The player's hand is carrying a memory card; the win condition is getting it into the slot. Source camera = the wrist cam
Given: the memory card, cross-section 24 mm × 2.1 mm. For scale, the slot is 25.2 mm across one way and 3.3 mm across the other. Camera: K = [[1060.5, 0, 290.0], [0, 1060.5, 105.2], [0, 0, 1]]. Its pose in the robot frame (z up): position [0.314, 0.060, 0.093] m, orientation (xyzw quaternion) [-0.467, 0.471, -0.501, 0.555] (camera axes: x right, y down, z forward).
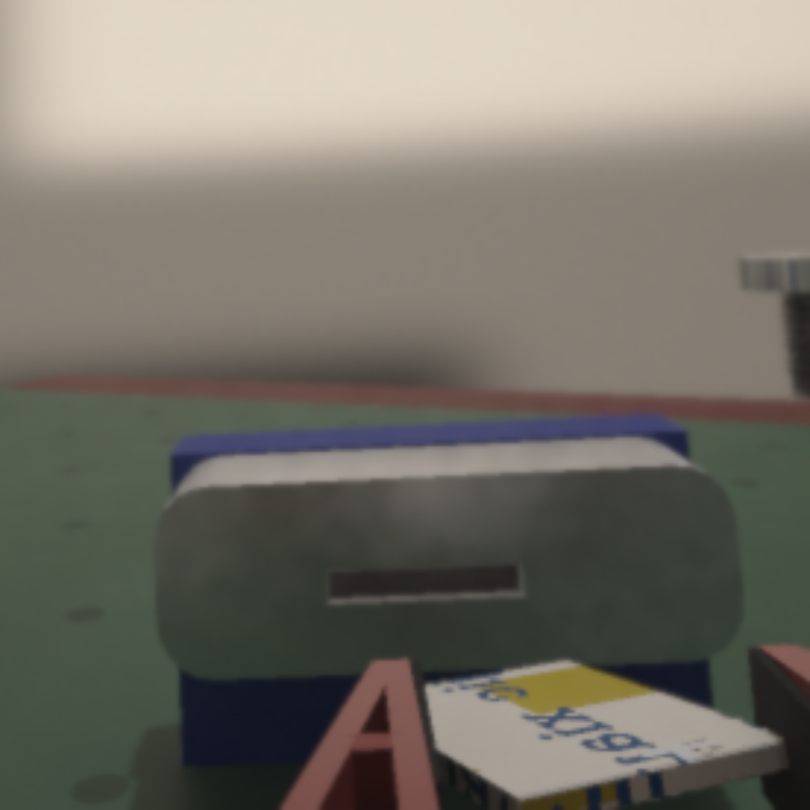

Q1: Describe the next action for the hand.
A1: Swing the memory card's rear end 23° left and 6° farther from the camera, pivoting on its leading end. Move the memory card 1 mm left and 1 mm farther from the camera. Then guide it straight in.

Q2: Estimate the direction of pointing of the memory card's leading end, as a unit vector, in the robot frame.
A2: [0.92, 0.37, -0.16]

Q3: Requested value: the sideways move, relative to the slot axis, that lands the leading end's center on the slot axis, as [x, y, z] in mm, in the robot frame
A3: [0.0, 1.2, -0.9]

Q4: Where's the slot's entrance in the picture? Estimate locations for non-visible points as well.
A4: [424, 583]

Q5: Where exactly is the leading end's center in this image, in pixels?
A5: [463, 689]

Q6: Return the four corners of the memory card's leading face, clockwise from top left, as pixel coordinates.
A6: [351, 697], [565, 660], [568, 682], [353, 721]

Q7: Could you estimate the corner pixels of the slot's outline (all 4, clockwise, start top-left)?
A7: [329, 574], [518, 566], [520, 592], [330, 600]

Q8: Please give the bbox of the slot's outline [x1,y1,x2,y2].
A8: [329, 566, 520, 600]

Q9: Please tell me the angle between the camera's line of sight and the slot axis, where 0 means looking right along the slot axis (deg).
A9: 18

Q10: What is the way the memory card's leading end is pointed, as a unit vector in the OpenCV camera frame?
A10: [-0.31, 0.29, 0.91]

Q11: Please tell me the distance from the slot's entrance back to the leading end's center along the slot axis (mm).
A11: 35

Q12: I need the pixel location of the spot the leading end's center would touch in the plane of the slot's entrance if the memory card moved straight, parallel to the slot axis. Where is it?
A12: [433, 575]

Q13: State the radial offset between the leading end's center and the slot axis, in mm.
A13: 1
